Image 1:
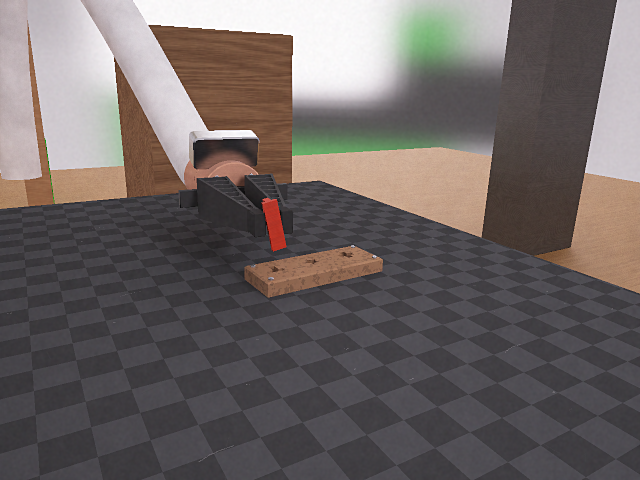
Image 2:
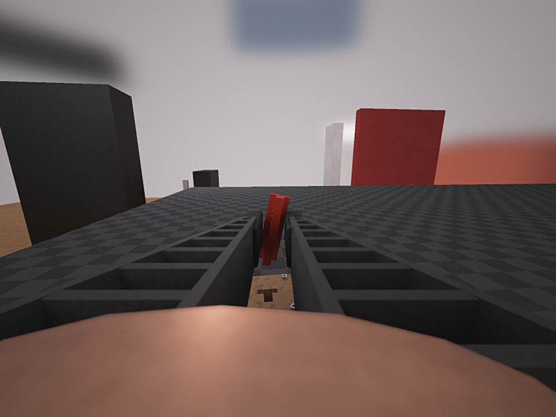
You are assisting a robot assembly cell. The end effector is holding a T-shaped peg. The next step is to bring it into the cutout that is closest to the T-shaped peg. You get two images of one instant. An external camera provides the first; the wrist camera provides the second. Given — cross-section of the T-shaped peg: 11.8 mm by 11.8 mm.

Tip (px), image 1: x=277, y=247
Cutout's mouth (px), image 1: x=274, y=268
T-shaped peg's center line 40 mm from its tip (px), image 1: x=267, y=200
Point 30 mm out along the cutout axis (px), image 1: x=274, y=234
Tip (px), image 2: x=266, y=260
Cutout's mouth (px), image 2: x=268, y=295
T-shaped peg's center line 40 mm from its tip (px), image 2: x=279, y=197
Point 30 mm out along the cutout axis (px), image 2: x=267, y=249
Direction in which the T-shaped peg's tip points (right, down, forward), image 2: [-0.20, 0.96, 0.21]
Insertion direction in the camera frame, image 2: [0.00, 0.98, 0.21]
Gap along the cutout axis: 20.5 mm
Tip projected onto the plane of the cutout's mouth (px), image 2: x=267, y=290
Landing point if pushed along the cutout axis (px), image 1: x=277, y=270
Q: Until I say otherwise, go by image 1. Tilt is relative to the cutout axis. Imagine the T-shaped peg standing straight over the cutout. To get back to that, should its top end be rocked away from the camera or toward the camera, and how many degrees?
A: Away from the camera, 4 degrees.
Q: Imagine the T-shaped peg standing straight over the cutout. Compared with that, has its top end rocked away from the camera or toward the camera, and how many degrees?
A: Toward the camera, 4 degrees.
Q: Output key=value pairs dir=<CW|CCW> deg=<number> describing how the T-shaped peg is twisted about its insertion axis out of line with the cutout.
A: dir=CW deg=8
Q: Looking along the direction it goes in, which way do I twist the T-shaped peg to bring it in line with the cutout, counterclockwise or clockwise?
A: Twist it 8° counterclockwise.
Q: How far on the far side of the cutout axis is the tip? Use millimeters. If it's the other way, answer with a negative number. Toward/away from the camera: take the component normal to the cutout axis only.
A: -3.9
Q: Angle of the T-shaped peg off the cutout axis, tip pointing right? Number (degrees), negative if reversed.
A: 11
